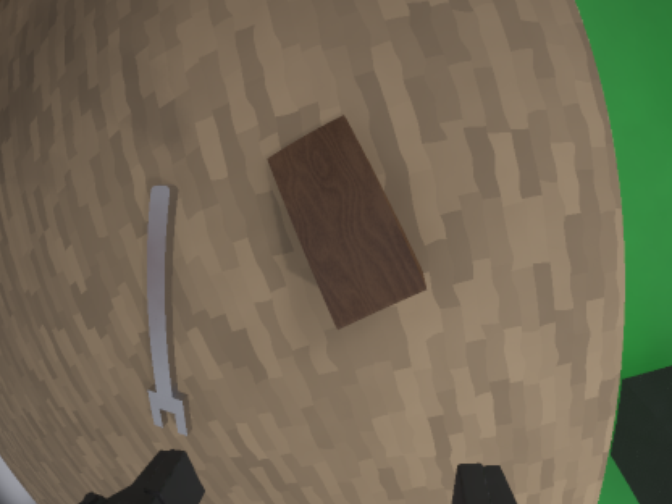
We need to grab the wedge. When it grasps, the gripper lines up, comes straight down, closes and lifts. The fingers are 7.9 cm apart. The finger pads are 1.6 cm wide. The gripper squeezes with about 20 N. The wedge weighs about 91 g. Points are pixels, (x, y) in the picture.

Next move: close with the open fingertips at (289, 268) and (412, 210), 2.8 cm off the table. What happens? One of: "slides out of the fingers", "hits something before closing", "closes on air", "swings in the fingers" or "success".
success
